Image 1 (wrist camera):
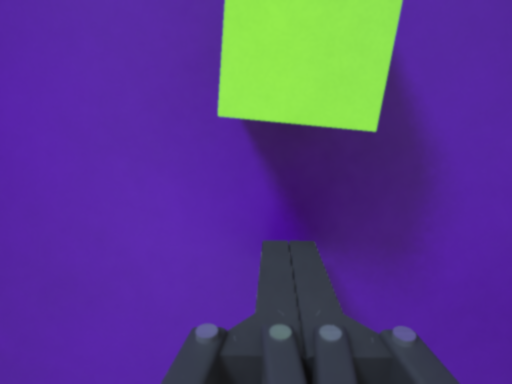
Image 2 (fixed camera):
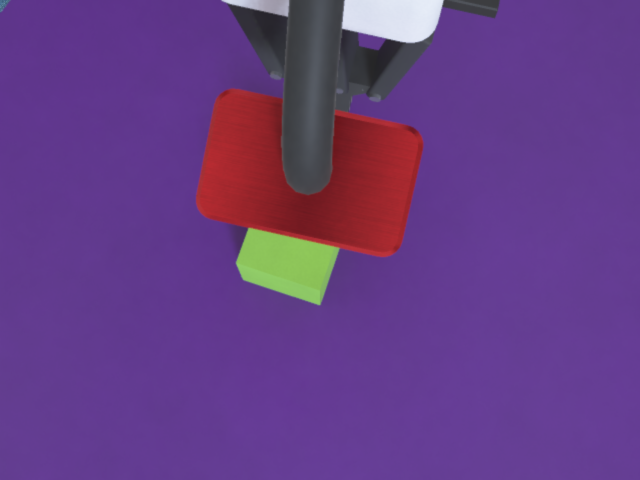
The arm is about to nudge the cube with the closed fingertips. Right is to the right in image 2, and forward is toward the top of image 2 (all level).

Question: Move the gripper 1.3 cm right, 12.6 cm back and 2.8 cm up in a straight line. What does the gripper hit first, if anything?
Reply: The cube
